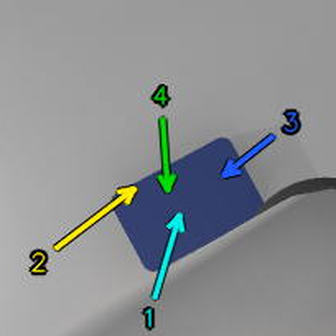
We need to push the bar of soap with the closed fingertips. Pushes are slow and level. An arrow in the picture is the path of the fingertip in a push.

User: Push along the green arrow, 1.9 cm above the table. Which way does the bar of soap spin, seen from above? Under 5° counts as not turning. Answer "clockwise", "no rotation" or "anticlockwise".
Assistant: anticlockwise
